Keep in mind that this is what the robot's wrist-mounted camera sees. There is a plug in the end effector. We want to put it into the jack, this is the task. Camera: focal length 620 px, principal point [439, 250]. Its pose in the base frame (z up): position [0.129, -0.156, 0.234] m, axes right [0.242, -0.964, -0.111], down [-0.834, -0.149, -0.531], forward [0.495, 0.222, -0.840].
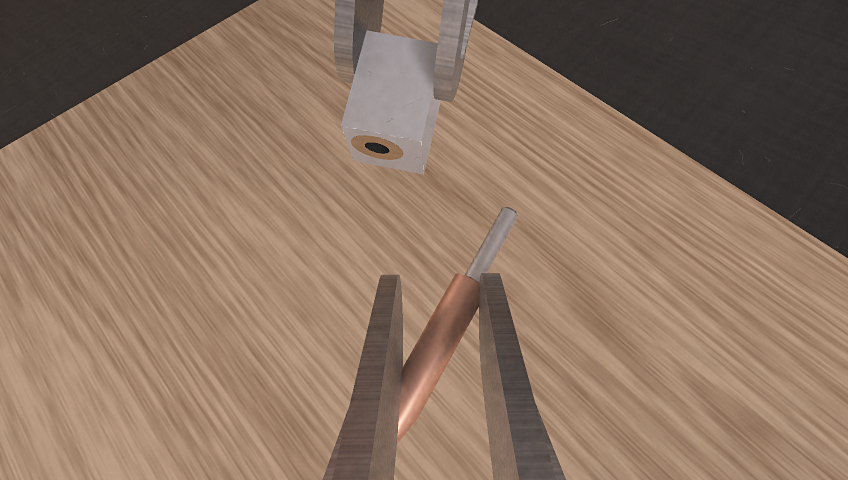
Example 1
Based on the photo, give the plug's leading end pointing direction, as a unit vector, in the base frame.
[0.93, -0.30, 0.22]
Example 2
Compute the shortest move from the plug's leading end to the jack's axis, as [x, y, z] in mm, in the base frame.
[-6.3, 24.0, 22.3]
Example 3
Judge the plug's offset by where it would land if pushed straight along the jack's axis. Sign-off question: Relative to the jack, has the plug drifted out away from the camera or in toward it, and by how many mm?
Out away from the camera, 16.8 mm
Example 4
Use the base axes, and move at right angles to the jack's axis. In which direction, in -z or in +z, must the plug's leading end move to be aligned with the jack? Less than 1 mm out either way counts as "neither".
+z
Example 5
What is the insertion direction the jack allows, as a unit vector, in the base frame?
[0.96, 0.00, 0.27]
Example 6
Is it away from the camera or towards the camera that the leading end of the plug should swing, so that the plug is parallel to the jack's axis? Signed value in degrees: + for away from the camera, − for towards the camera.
2
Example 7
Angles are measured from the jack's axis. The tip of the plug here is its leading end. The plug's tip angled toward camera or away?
toward
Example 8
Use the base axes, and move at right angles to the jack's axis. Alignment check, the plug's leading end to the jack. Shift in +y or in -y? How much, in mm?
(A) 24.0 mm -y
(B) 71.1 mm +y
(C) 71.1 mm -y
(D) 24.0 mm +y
D
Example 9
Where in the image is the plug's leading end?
[511, 210]
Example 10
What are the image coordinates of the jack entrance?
[377, 147]
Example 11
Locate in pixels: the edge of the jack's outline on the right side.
[389, 150]
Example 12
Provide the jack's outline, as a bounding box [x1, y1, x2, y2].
[364, 142, 389, 153]
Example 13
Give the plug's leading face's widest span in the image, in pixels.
13 px
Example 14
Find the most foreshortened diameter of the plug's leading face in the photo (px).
4 px
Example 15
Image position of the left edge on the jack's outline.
[364, 145]
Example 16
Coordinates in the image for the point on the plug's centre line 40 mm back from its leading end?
[419, 376]
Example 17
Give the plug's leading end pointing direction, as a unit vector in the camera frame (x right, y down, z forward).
[0.49, -0.85, 0.21]
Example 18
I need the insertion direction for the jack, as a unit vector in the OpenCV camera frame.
[0.20, -0.95, 0.25]
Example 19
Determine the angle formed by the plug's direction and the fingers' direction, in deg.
59 deg
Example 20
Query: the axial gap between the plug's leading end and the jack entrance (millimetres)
0.6 mm
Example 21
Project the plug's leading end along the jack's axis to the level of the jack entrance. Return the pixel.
[511, 207]
